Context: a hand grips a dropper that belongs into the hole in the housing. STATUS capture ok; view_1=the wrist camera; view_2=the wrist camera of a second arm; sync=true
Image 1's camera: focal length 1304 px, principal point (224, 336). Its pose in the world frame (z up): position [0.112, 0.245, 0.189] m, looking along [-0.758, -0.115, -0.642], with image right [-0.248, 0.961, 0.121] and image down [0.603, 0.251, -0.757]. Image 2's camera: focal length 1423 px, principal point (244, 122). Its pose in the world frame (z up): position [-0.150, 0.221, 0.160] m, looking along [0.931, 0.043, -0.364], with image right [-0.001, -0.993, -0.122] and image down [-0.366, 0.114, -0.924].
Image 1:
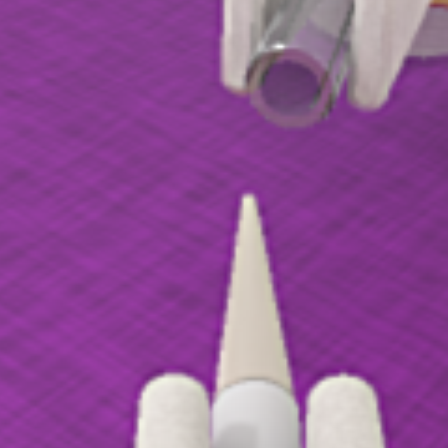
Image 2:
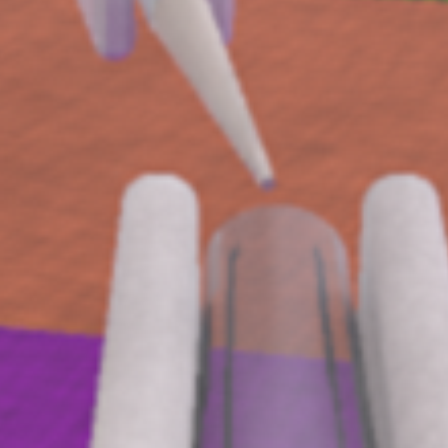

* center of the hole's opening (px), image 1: (289, 88)
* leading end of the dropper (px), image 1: (248, 201)
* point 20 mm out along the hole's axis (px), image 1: (254, 166)
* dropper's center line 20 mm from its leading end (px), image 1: (251, 284)
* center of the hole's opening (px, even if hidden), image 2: (275, 269)
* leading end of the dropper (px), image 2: (267, 184)
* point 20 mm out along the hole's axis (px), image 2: (271, 177)
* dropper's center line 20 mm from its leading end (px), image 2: (222, 97)
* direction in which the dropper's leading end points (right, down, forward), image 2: [0.24, 0.46, -0.85]
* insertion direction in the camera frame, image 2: [0.00, 0.36, -0.93]
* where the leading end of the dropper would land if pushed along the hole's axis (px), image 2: (272, 294)
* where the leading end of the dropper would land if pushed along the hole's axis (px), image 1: (291, 105)
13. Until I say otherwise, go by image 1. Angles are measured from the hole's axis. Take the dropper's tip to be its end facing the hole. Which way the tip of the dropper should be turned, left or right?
It should be turned to the right.
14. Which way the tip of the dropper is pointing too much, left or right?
It points too much to the left.
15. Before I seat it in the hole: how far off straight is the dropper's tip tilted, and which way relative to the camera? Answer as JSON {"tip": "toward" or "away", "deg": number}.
{"tip": "away", "deg": 12}
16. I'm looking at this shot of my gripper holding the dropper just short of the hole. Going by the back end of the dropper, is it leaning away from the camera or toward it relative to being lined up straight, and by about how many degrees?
Toward the camera, 12°
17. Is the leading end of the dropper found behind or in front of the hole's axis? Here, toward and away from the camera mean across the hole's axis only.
behind
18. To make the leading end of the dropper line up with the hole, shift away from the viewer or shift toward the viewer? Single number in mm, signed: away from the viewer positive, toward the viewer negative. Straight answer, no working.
-2.2
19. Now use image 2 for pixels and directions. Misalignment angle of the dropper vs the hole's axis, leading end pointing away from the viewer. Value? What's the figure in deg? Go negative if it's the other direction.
8
